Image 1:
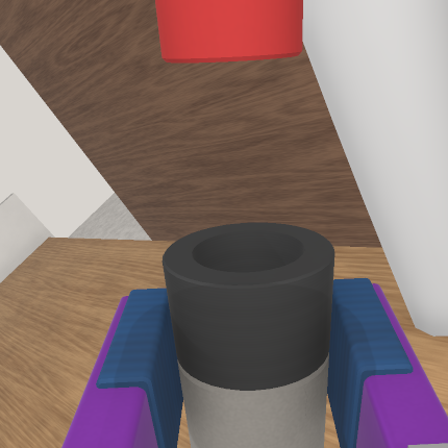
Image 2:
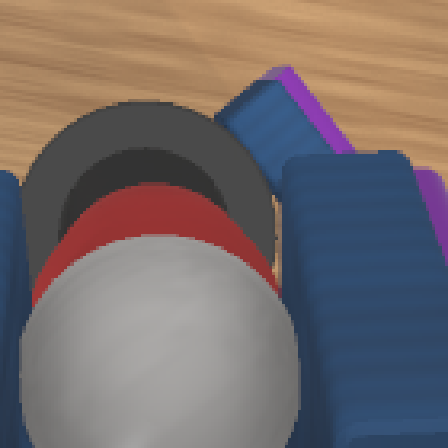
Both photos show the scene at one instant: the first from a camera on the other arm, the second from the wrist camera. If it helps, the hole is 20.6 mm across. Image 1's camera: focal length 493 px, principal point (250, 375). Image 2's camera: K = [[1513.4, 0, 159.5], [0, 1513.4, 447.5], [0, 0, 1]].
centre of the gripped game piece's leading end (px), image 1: (232, 58)
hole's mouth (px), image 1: (248, 249)
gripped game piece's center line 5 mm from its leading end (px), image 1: (230, 15)
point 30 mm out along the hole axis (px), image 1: (238, 54)
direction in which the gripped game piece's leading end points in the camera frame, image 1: [0.04, 0.82, 0.57]
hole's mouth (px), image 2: (145, 236)
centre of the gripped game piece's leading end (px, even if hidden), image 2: (154, 285)
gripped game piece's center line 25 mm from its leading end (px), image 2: (156, 316)
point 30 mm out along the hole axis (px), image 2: (144, 260)
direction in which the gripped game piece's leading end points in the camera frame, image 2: [-0.01, -0.21, 0.98]
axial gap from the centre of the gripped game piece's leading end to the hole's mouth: 29.6 mm
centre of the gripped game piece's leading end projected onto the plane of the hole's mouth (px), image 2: (153, 258)
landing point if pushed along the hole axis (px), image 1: (243, 255)
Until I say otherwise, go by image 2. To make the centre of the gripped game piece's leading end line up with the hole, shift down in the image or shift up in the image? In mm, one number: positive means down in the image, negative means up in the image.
-2.6
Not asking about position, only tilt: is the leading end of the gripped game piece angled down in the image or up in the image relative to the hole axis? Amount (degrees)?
0 degrees
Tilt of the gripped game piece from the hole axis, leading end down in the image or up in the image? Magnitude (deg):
0 degrees
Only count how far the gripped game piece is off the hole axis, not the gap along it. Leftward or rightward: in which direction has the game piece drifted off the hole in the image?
Rightward
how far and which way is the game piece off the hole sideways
0.9 mm right
